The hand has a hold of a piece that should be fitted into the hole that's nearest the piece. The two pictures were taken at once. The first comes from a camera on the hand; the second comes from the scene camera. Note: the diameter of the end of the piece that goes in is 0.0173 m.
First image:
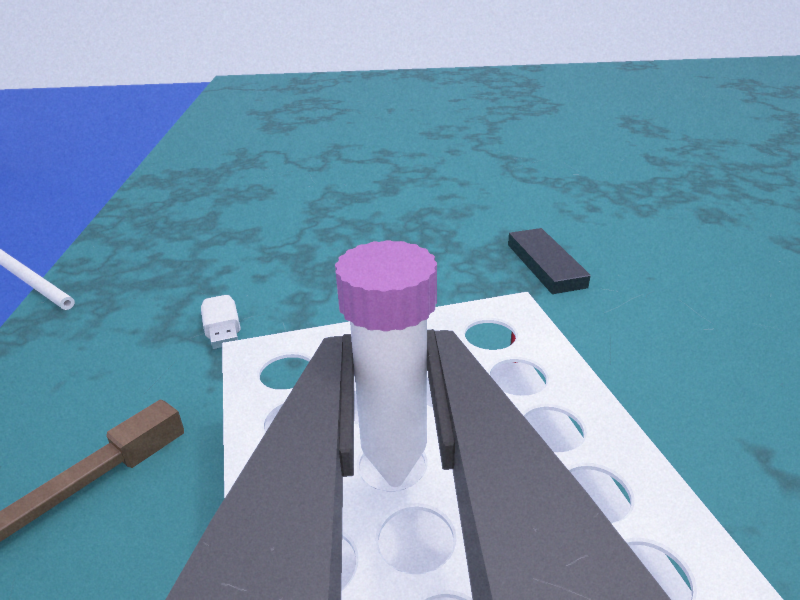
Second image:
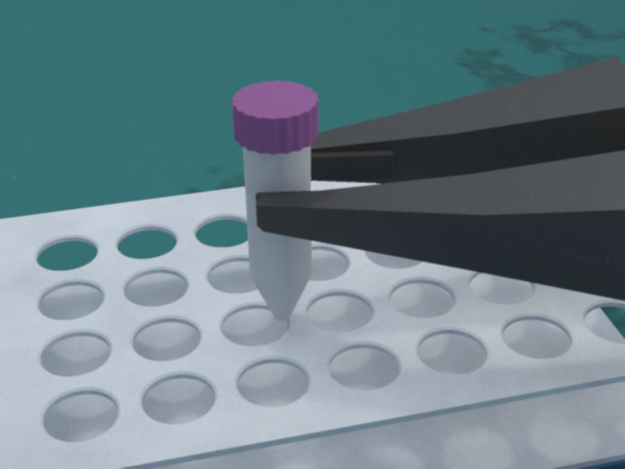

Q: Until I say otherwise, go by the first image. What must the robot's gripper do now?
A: Shift the piece 0.0007 m left and 0.0080 m away from the camera. Then push it straight in.
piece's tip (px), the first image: (395, 480)
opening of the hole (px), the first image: (392, 462)
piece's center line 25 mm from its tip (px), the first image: (392, 414)
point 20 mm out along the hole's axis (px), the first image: (389, 411)
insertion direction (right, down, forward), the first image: [0.02, 0.84, 0.55]
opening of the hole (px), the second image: (254, 323)
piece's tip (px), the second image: (282, 316)
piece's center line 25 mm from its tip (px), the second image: (279, 243)
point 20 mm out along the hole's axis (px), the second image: (251, 266)
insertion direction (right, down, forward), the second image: [0.01, 0.83, 0.55]
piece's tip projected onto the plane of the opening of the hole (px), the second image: (282, 321)
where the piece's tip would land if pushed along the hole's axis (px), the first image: (395, 484)

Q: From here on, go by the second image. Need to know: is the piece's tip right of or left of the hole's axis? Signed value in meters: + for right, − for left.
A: 0.0080

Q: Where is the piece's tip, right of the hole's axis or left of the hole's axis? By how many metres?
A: 0.0080 m right
